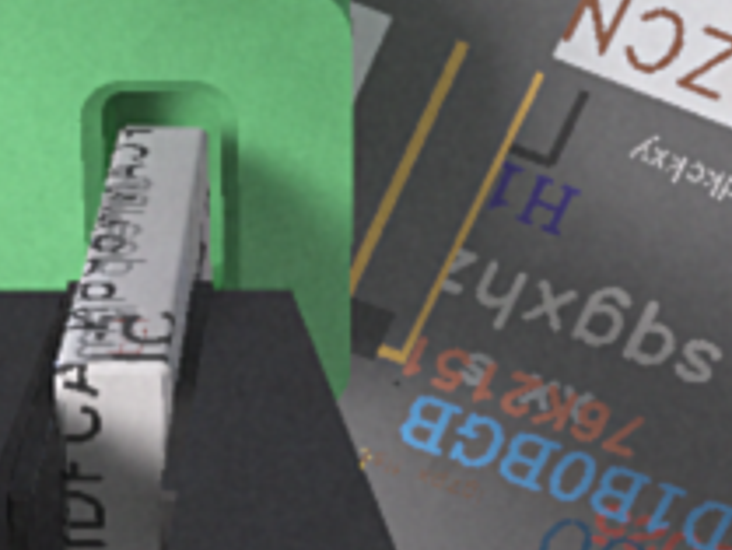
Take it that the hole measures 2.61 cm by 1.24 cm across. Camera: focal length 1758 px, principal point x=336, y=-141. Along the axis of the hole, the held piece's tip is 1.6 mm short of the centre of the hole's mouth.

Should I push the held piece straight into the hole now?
Yes. It's lined up and straight, so slide it straight in.
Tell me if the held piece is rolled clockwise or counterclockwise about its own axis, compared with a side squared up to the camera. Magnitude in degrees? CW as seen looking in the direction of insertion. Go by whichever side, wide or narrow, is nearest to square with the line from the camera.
Counterclockwise, 11°
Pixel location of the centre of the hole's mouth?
x=161, y=213
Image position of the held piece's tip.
x=167, y=225
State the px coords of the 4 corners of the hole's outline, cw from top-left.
x=98, y=98, x=218, y=98, x=222, y=324, x=107, y=324
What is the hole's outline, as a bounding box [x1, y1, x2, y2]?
[98, 98, 222, 324]
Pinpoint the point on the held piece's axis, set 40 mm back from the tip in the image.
x=123, y=458
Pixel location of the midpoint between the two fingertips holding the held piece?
x=143, y=359
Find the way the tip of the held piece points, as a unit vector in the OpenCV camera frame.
[0.00, -0.28, 0.96]
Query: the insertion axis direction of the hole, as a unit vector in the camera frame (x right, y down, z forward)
[0.00, -0.28, 0.96]
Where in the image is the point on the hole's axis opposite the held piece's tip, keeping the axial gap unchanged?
x=160, y=220
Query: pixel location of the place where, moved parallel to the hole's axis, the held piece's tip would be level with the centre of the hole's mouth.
x=168, y=218
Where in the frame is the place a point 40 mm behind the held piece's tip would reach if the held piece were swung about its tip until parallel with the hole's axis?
x=122, y=457
